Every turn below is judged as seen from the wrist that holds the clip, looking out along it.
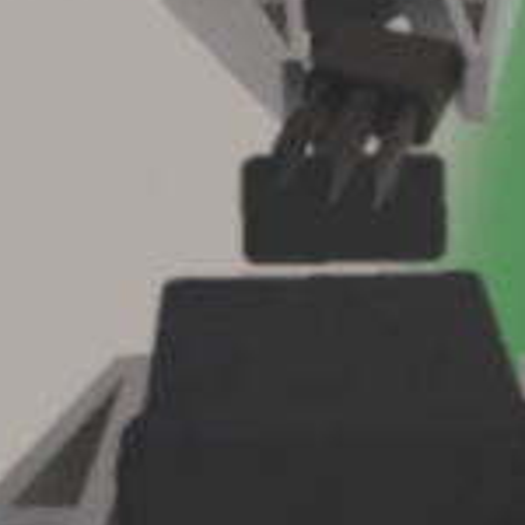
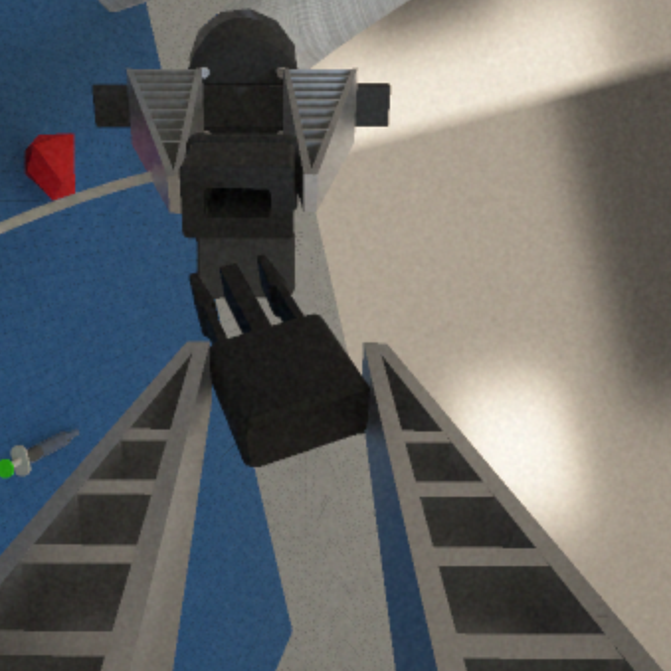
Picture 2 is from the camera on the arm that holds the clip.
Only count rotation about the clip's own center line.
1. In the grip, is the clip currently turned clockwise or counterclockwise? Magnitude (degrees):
Counterclockwise, 6 degrees
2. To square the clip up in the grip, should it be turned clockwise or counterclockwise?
Clockwise
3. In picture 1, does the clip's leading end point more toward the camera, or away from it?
Toward
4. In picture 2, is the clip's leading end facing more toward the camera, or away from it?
Away
